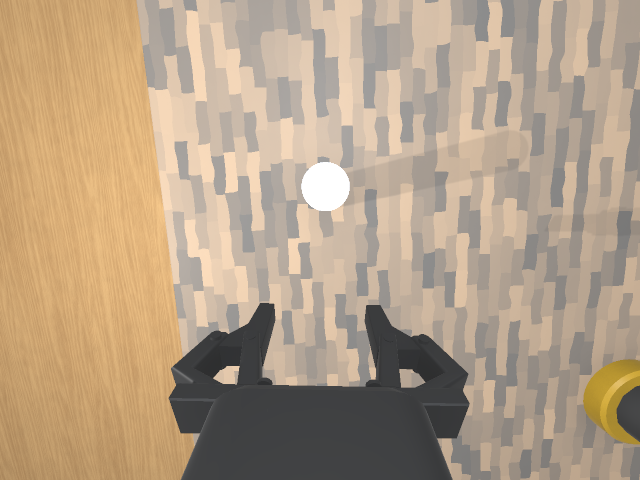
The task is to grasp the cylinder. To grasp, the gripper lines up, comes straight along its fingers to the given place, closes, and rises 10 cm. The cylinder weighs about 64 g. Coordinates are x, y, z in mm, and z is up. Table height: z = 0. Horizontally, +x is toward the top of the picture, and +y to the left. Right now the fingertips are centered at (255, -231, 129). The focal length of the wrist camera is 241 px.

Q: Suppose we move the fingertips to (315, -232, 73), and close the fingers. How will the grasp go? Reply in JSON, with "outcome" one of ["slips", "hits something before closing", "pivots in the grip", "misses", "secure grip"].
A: {"outcome": "secure grip"}
